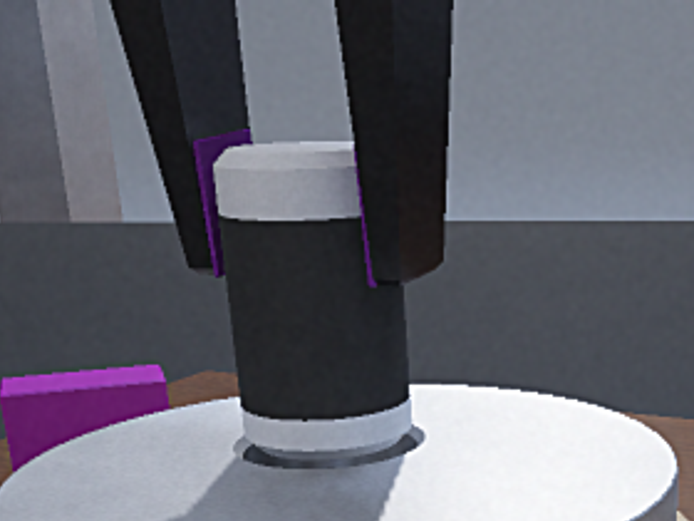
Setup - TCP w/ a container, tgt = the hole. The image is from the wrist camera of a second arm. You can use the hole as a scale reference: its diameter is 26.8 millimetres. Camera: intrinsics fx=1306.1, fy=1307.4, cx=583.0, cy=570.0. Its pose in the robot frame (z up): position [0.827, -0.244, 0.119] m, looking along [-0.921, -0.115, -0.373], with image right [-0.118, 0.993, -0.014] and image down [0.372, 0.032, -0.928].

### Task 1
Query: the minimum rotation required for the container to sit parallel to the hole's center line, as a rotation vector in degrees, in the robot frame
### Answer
[0, 0, 0]

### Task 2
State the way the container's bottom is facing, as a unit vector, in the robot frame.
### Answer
[0.00, 0.00, -1.00]

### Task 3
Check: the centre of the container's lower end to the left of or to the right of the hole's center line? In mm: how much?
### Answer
0.0 mm

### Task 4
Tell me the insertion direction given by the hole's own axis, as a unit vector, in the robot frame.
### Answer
[0.00, 0.00, -1.00]
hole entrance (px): (330, 440)
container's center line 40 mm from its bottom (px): (305, 170)
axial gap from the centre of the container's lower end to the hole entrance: 0.2 mm
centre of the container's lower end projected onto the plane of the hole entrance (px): (330, 440)
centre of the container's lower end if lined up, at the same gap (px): (330, 439)
